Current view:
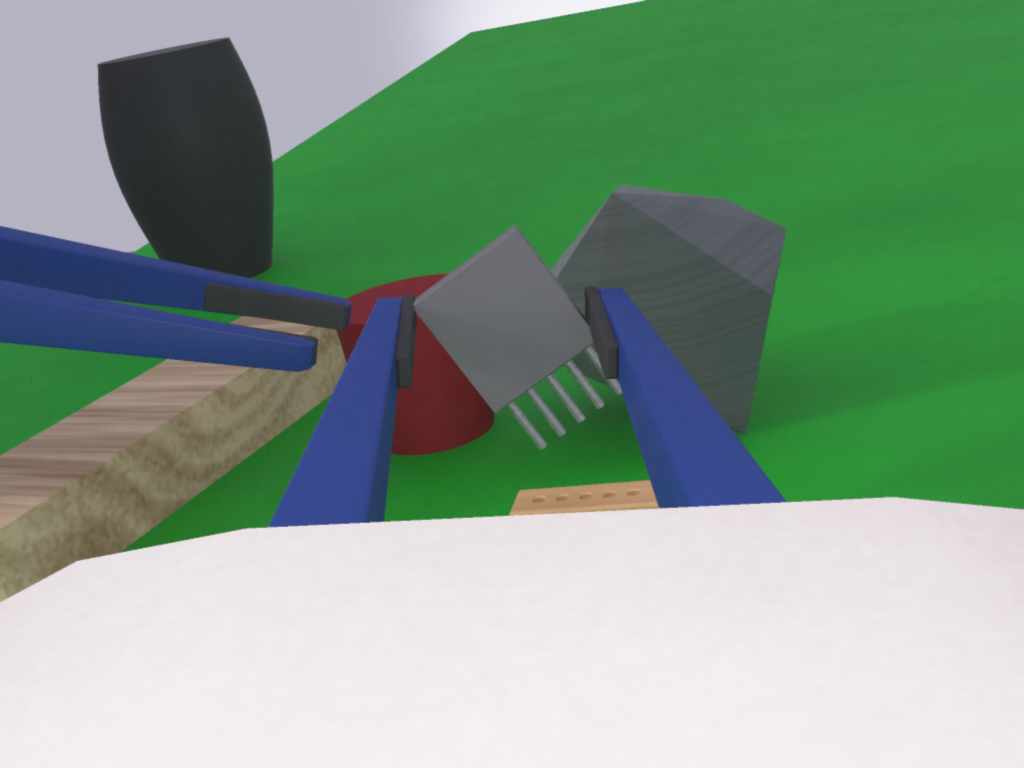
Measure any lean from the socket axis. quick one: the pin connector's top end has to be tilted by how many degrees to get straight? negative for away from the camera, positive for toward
+5.0°

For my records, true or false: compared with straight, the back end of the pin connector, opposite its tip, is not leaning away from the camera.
False

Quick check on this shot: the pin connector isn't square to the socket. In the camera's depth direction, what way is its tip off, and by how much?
Toward the camera, 5.0°

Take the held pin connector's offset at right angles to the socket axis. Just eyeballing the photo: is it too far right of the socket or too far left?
It's too far right.

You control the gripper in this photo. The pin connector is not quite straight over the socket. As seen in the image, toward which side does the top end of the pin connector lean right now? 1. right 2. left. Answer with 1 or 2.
2

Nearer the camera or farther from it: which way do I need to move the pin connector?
Nearer the camera.
